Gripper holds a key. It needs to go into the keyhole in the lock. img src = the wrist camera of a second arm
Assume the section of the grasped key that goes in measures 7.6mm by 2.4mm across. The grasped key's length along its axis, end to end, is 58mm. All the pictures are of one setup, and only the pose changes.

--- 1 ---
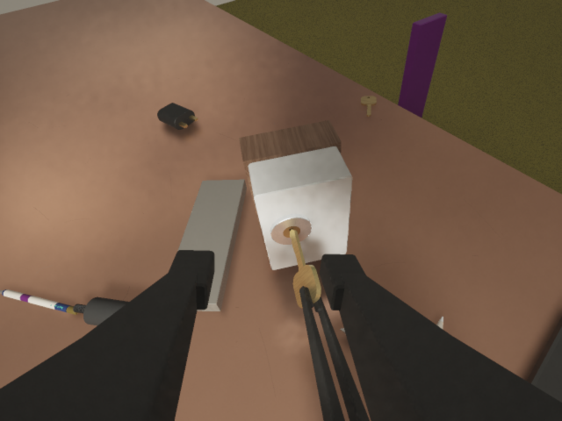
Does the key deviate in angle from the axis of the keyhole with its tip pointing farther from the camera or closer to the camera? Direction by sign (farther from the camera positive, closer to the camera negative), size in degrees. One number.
-6

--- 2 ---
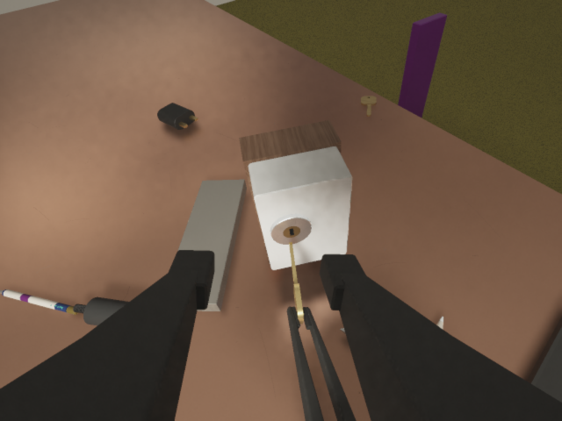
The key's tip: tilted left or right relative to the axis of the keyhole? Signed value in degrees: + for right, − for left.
+7
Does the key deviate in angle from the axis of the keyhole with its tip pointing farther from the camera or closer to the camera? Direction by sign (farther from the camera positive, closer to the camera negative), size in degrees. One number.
-13

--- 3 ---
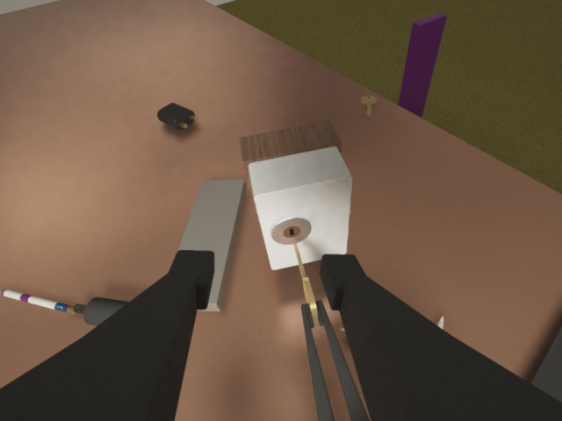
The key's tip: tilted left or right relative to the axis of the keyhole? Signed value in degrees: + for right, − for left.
0
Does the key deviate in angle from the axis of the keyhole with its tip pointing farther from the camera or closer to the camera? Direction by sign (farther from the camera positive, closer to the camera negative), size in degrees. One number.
0

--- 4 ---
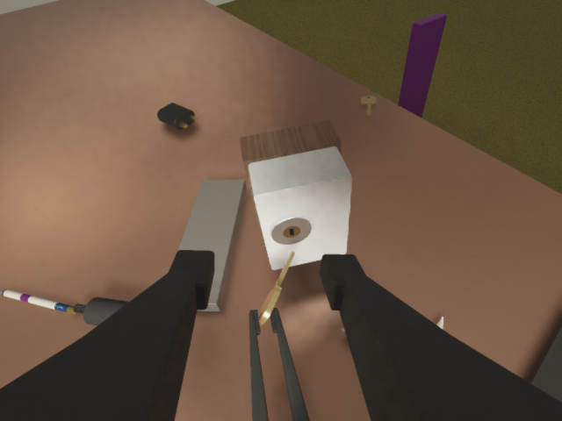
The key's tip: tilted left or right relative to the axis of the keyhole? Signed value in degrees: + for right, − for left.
+32

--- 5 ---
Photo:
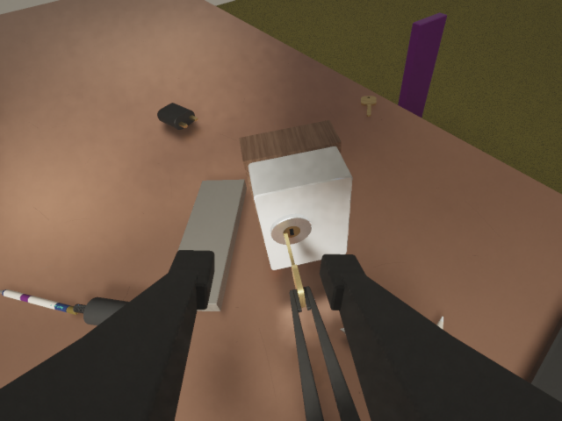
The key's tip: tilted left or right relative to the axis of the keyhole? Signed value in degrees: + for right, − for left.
0
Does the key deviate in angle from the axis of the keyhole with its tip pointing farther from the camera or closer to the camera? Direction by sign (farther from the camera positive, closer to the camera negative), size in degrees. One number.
0

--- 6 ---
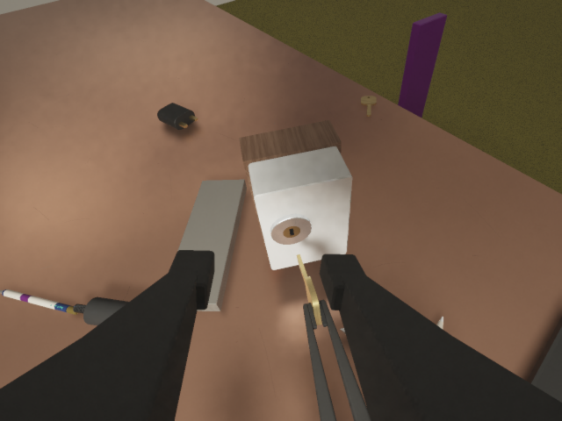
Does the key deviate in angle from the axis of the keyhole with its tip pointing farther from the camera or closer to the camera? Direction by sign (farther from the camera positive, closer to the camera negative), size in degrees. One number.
+18

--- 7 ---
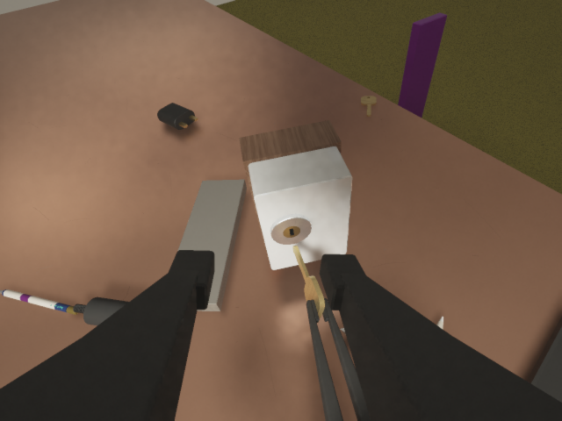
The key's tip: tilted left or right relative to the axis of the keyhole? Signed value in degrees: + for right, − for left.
-5

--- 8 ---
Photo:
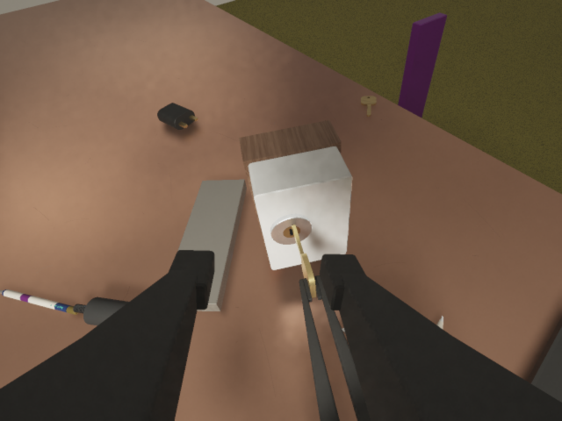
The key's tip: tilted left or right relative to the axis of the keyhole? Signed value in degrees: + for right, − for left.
-1
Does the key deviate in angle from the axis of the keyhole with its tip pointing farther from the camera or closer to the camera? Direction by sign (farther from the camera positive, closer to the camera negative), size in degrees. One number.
+3
